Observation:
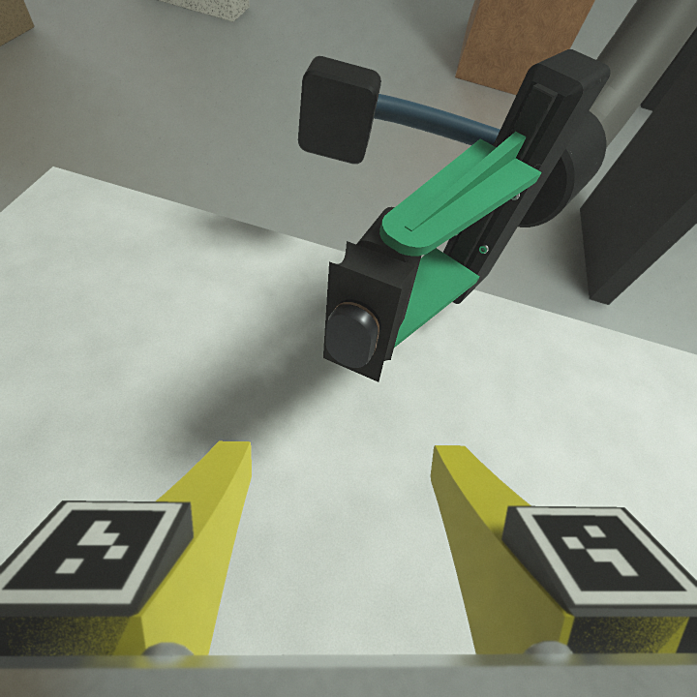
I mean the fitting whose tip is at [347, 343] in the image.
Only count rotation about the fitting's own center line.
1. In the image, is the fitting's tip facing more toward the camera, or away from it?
toward

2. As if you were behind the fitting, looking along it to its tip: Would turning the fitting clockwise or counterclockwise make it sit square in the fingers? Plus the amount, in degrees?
counterclockwise, 6 degrees
